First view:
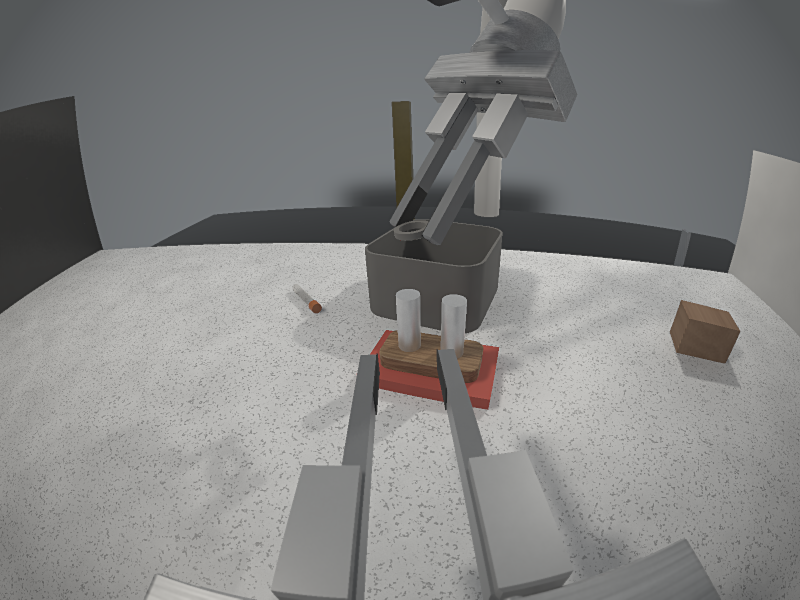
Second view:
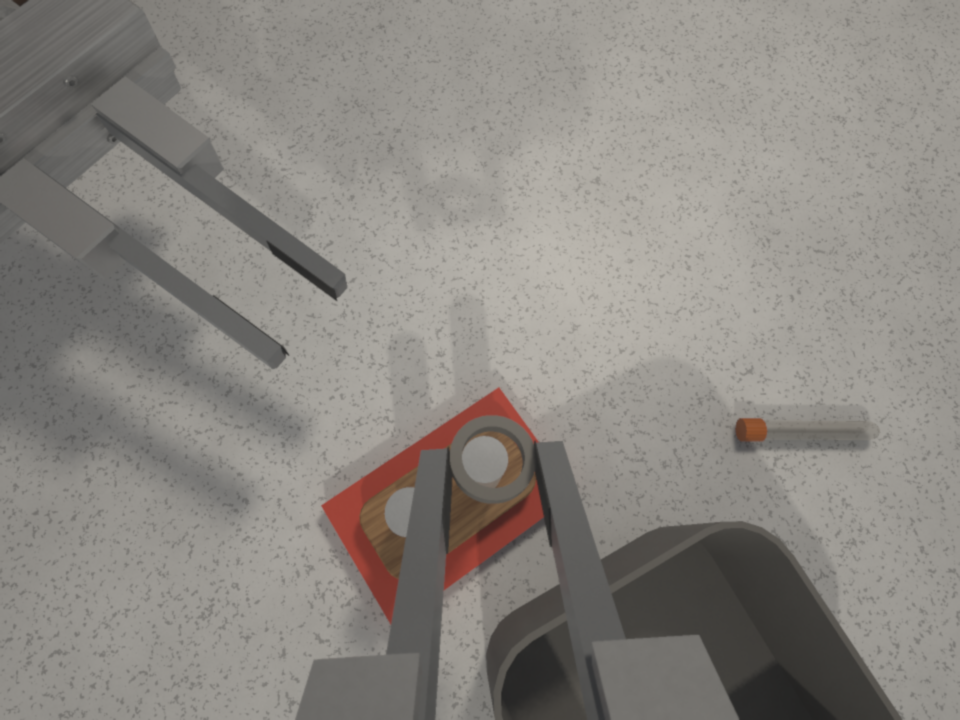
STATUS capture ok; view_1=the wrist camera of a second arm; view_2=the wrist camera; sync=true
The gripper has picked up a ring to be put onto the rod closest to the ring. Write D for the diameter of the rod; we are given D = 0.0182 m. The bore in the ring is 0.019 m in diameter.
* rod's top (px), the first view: (407, 294)
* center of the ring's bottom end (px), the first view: (413, 233)
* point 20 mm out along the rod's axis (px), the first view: (407, 269)
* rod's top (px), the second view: (484, 459)
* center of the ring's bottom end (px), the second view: (491, 460)
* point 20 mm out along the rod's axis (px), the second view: (486, 451)
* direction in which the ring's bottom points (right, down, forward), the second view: [-0.09, 0.45, 0.89]
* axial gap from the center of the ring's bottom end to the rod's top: 45 mm
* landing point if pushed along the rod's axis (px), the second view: (486, 477)
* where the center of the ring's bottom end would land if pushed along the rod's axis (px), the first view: (415, 291)

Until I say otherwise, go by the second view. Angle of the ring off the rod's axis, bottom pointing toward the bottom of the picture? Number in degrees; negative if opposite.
8

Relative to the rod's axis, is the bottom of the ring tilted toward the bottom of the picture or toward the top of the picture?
down

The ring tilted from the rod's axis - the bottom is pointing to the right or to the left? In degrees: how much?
left, 3 degrees

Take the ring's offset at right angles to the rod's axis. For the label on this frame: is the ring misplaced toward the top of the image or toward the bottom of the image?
Bottom

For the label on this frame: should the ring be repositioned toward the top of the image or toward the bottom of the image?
Top
